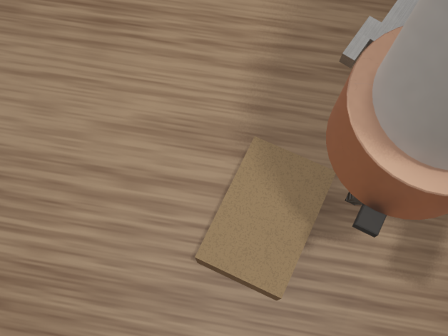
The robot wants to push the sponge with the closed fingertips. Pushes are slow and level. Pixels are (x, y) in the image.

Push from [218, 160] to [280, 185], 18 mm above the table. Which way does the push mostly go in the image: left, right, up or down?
right

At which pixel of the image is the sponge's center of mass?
[265, 218]

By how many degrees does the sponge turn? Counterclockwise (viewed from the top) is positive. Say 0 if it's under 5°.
-26
